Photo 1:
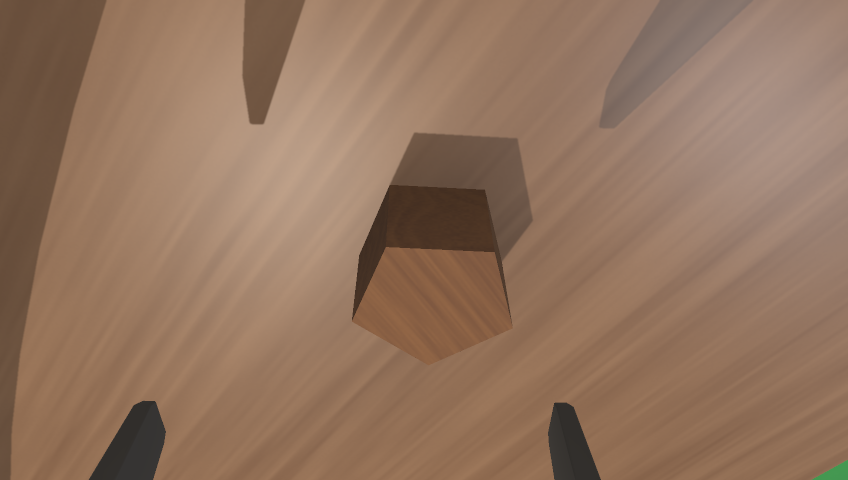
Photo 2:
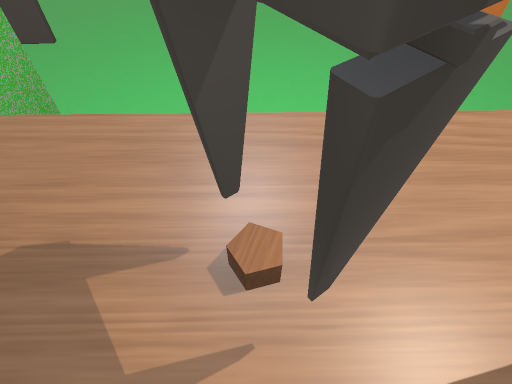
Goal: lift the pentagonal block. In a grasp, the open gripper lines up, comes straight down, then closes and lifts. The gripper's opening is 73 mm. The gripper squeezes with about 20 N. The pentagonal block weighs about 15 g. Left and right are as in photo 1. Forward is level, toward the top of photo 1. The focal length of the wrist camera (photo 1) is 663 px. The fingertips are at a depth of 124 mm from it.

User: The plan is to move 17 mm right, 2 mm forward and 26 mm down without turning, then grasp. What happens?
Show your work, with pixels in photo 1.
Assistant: Open fingertips: (276, 313) and (611, 315)
Their height above the table: 34 mm
Way in: clear.
Between the pads: nothing. They close 9 mm short of it.
Answer: The fingers miss it, and close on air.
